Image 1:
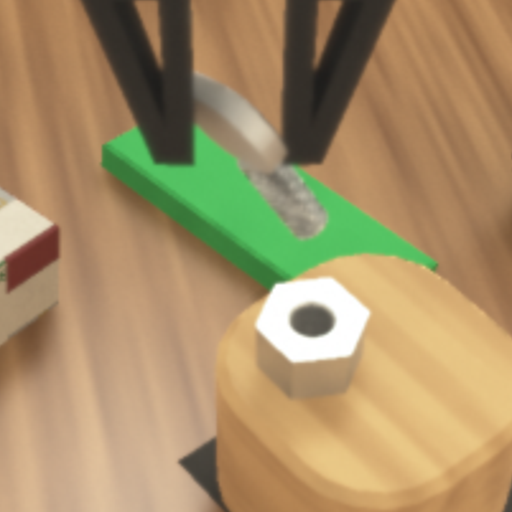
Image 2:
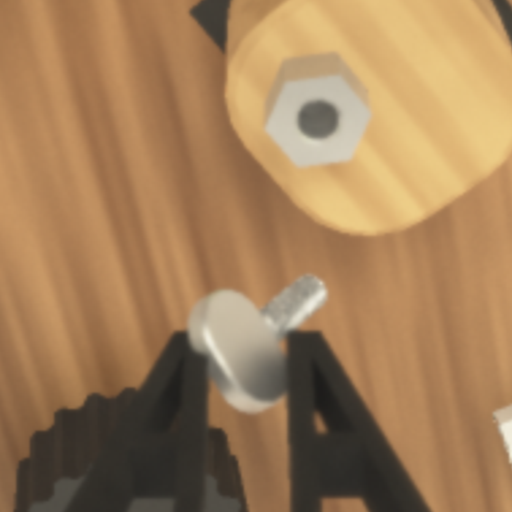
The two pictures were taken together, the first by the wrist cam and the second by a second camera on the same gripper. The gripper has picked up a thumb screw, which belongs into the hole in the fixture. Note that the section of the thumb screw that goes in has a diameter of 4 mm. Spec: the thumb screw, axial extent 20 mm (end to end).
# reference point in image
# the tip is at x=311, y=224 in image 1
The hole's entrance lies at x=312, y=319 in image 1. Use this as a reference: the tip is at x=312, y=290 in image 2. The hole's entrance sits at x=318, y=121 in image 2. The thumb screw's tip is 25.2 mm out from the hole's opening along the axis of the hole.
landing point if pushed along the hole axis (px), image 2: x=304, y=187
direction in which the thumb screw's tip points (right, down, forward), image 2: [0.52, -0.41, 0.75]
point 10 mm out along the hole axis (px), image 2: x=321, y=157
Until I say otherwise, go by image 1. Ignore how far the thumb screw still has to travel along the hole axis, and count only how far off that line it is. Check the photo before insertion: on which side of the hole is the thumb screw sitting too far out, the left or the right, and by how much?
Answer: The left, 1 mm
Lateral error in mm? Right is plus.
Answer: -1 mm
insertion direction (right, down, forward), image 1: [0.00, 0.57, 0.82]
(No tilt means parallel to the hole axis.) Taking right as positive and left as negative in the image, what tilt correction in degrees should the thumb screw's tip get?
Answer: -31°
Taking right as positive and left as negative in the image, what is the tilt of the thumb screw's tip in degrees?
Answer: 31°
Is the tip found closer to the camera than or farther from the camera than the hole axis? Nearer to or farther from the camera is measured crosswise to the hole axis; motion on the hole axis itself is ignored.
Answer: closer
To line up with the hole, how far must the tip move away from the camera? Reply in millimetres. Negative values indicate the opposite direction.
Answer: 9
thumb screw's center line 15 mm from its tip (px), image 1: x=230, y=122
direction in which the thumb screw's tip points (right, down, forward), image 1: [0.52, 0.51, 0.69]
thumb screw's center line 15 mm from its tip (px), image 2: x=240, y=350
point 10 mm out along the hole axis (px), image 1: x=316, y=261
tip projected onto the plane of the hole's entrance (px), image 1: x=301, y=380
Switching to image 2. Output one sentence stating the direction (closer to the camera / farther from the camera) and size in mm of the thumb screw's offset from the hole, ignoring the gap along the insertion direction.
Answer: The thumb screw is 9 mm farther from the camera.
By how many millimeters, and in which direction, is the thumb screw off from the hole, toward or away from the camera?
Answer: 9 mm away from the camera
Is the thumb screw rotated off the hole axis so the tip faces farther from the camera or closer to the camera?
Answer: farther
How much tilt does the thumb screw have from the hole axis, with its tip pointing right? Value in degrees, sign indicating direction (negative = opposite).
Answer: 31
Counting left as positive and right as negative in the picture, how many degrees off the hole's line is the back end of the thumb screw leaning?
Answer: 31°
